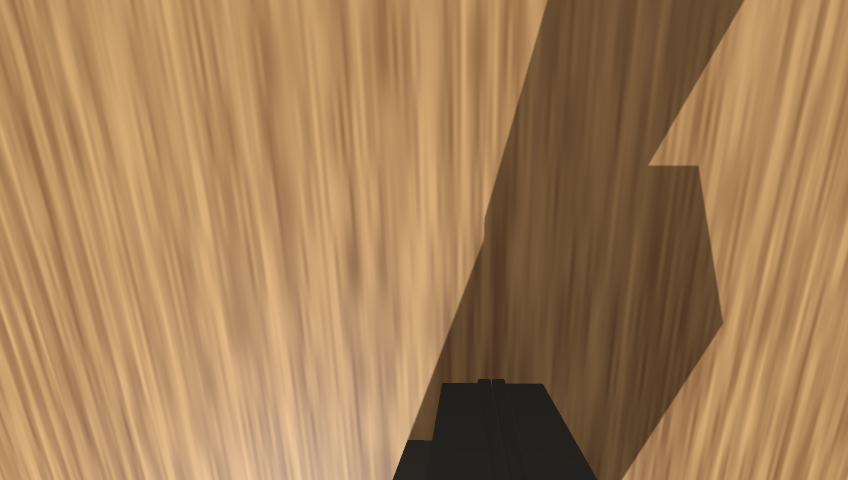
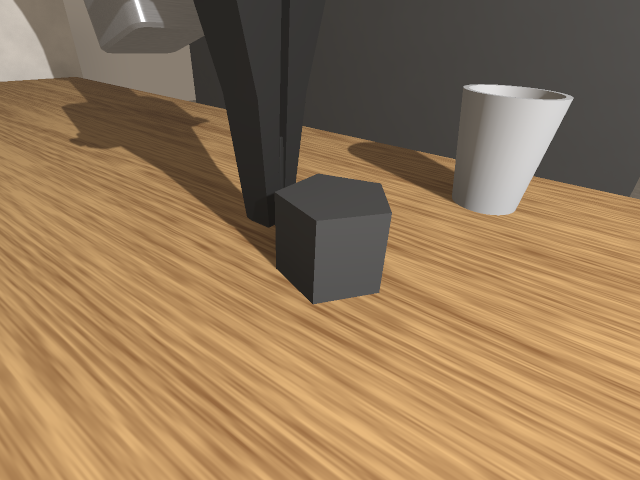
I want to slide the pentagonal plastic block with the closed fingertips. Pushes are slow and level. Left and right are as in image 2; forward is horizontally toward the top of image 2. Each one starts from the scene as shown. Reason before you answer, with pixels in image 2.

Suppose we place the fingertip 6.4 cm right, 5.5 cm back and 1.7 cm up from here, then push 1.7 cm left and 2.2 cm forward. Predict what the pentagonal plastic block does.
Center of mass: [333, 235]
Path: [422, 252] to [369, 222]
Looking along the push, its line passes 0.6 cm right of the center of mass.
Pushing on the right turns it counterclockwise.
Answer: It slides, and turns counterclockwise by about 10° (seen from above).

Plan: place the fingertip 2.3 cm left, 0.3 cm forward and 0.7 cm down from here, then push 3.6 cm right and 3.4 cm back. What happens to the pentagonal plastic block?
Center of mass: [333, 235]
Path: [228, 226] to [291, 264]
Looking along the push, its line passes 1.8 cm right of the center of mass.
Pushing on the right turns it counterclockwise.
Answer: It slides, and turns counterclockwise by about 10° (seen from above).

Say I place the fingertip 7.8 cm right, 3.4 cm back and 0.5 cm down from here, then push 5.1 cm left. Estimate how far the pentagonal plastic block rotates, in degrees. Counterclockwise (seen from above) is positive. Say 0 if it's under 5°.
Center of mass: [333, 235]
Path: [432, 269] to [320, 265]
Looking along the push, its line passes 0.9 cm left of the center of mass.
Pushing on the left turns it clockwise.
Answer: -43

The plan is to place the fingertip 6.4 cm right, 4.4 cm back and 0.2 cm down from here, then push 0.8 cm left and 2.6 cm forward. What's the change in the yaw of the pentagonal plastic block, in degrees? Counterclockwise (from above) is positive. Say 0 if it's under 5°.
Center of mass: [333, 235]
Path: [407, 277] to [379, 245]
Looking along the push, its line passes 2.4 cm right of the center of mass.
Pushing on the right turns it counterclockwise.
Answer: 34
